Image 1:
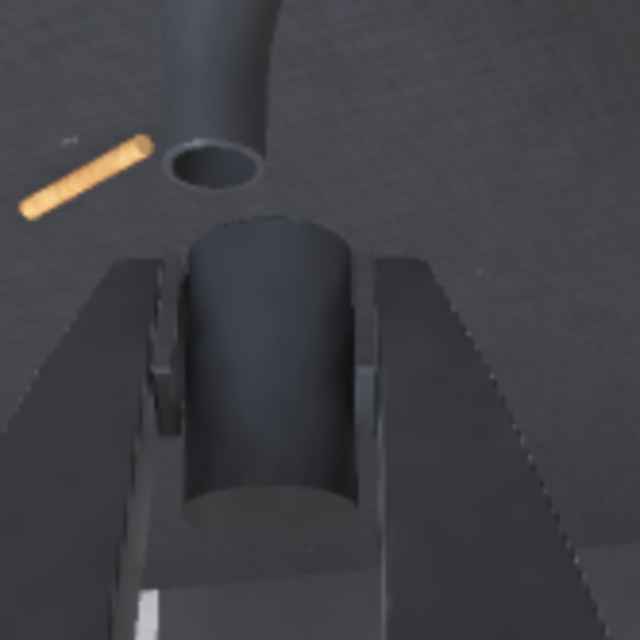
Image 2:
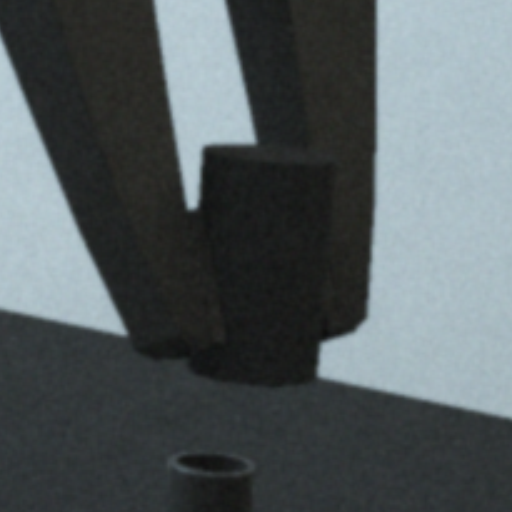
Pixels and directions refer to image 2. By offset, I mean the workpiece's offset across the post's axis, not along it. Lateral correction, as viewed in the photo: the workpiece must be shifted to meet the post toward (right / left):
Left
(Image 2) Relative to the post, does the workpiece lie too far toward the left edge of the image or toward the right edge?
It lies too far toward the right edge.
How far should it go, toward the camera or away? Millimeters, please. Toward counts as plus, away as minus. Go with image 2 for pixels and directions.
+5.5 mm
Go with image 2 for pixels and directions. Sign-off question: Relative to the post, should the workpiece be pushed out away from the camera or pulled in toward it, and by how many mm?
In toward the camera, 5.5 mm
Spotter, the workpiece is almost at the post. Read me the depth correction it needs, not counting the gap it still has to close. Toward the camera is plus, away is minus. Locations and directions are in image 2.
+5.5 mm
